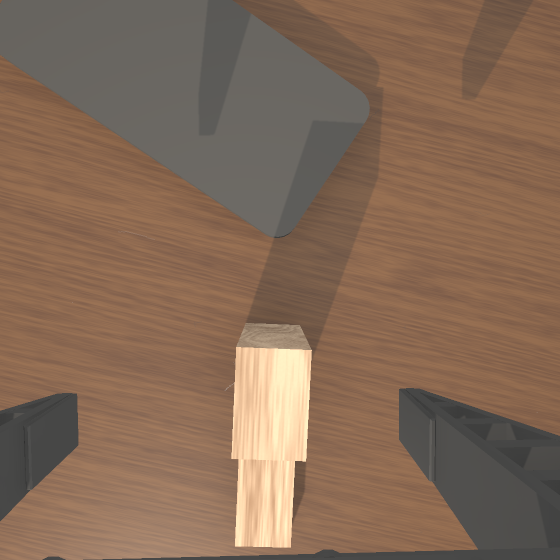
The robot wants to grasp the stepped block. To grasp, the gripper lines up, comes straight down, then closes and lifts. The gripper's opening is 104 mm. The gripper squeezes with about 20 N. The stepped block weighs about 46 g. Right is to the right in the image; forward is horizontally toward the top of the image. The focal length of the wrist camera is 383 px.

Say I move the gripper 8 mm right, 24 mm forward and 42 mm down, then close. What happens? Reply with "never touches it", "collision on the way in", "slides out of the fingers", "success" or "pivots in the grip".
success

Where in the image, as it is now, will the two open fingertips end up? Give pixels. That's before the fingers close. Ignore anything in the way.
(145, 324) and (385, 322)

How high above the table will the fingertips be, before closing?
23 mm

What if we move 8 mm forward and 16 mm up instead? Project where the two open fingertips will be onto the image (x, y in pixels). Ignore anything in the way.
(48, 416) and (418, 410)

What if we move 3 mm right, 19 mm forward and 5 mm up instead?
(79, 366) and (415, 362)

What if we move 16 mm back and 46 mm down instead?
(131, 412) and (363, 408)
